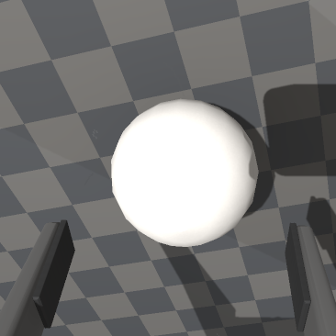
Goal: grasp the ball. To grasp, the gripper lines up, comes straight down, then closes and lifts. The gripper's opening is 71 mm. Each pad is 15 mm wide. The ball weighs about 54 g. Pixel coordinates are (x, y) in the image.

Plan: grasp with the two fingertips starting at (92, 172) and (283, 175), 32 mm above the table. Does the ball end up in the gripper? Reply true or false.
true
